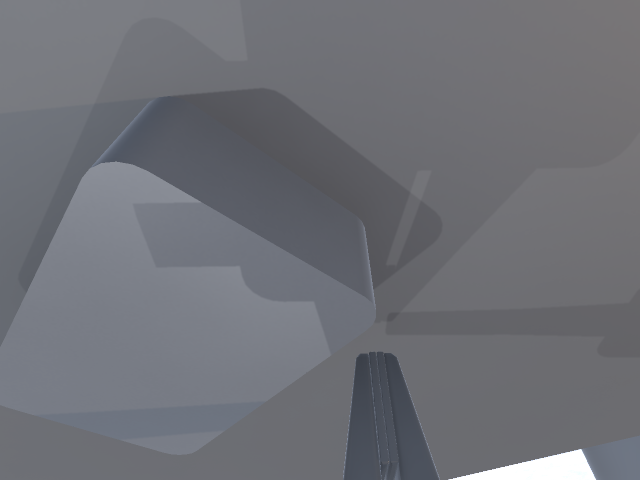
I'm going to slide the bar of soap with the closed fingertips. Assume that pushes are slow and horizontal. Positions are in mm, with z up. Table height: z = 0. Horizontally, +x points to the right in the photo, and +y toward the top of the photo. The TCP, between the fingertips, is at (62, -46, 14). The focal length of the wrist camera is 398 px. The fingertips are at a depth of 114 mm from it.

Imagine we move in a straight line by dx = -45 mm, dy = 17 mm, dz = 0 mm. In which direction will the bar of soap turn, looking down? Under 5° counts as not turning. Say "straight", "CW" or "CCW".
straight

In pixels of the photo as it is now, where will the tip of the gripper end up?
(209, 324)

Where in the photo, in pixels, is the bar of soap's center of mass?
(175, 314)
